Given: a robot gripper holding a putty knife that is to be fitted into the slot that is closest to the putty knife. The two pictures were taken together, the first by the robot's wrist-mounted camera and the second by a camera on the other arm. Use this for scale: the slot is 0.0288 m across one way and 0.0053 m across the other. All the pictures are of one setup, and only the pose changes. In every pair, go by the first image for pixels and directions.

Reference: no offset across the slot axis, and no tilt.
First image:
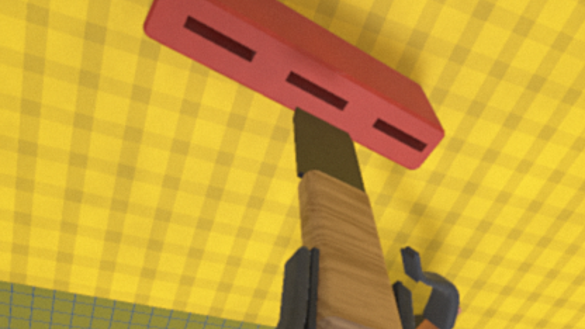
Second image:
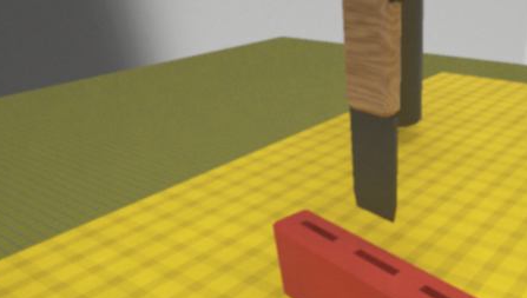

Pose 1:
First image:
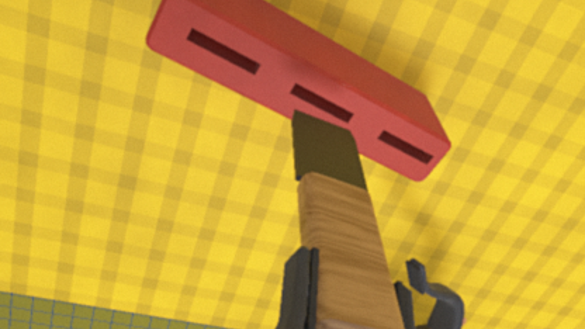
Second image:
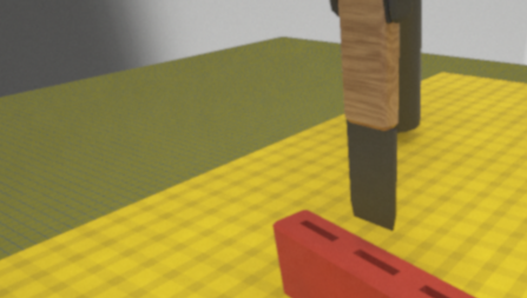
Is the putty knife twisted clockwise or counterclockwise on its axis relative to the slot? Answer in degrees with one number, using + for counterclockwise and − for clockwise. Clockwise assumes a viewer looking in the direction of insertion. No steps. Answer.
+6.3
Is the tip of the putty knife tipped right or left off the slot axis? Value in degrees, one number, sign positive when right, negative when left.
0.0
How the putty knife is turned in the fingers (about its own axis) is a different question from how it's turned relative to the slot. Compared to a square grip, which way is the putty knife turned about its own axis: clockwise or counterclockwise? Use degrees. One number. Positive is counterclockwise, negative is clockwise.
+6.3
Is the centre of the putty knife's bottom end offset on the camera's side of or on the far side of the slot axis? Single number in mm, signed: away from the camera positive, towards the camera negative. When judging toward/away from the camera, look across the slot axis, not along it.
-3
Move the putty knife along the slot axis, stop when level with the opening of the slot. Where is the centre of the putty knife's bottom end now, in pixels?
x=318, y=98
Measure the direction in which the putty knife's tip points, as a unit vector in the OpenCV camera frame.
[-0.12, -0.60, 0.79]
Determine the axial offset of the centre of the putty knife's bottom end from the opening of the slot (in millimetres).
20 mm

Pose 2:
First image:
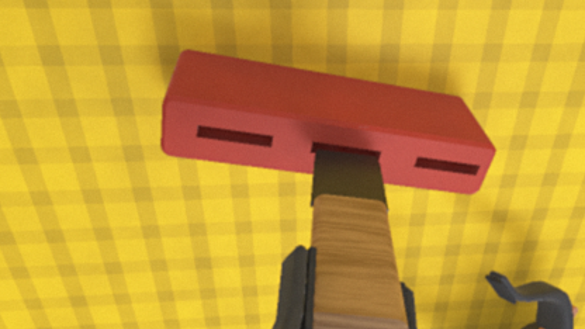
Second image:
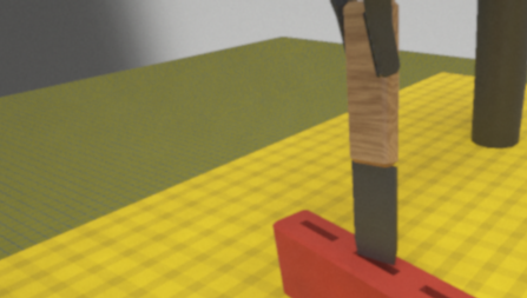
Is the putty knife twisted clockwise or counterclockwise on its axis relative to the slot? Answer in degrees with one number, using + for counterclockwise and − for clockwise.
+4.6
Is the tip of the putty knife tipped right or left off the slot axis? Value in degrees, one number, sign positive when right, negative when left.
+3.8
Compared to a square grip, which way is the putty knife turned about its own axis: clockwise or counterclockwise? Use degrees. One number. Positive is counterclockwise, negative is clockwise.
+23.9
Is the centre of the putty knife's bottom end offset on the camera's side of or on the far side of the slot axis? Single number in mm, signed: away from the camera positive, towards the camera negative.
0
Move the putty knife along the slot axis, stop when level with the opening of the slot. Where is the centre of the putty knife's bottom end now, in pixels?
x=346, y=152
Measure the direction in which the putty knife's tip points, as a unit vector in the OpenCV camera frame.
[-0.03, -0.46, 0.89]
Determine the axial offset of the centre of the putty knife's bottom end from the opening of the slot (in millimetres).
2 mm

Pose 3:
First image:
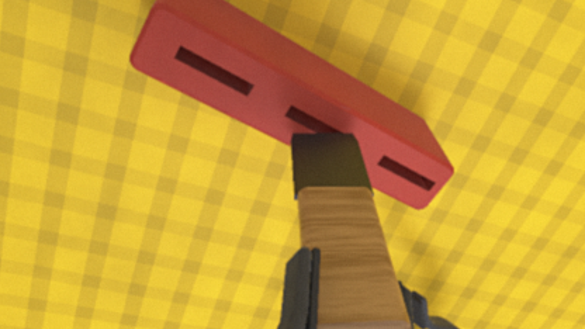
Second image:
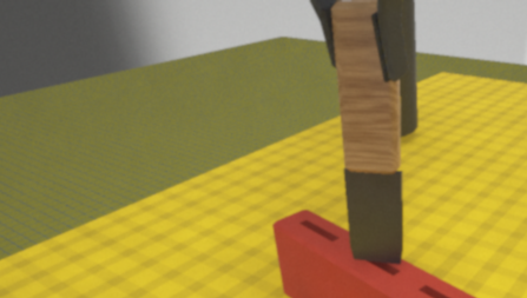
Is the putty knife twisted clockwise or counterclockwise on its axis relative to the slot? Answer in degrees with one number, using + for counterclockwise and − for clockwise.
+30.0
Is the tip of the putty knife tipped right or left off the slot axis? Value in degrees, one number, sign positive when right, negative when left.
+1.5
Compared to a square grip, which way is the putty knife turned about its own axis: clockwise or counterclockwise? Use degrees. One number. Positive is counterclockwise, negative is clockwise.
+28.7
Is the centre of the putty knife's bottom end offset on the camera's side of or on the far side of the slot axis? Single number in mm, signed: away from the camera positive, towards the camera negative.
+2
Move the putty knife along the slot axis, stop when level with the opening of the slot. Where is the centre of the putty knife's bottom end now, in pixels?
x=322, y=131
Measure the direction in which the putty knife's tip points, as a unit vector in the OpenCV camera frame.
[-0.12, -0.54, 0.83]
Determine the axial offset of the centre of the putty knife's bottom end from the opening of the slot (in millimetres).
2 mm

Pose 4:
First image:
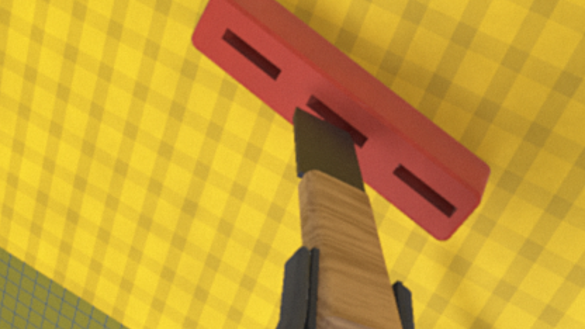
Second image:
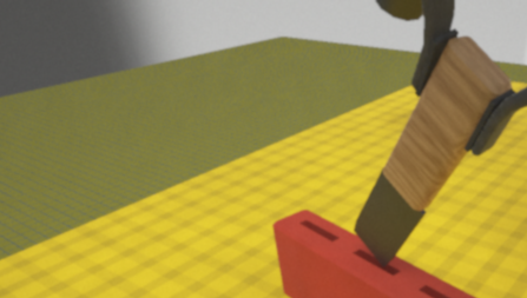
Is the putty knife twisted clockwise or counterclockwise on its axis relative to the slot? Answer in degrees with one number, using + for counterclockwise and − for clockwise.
0.0
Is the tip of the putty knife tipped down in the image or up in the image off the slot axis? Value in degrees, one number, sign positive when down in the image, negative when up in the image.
-27.9
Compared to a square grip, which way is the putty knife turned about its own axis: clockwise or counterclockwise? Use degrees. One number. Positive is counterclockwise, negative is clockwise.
0.0
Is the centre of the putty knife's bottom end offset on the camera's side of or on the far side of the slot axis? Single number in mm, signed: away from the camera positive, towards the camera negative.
+3
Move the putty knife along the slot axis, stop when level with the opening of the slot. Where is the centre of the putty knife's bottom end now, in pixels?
x=328, y=118
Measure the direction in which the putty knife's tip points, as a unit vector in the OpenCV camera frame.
[-0.12, -0.60, 0.79]
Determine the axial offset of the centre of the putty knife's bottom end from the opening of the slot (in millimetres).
7 mm
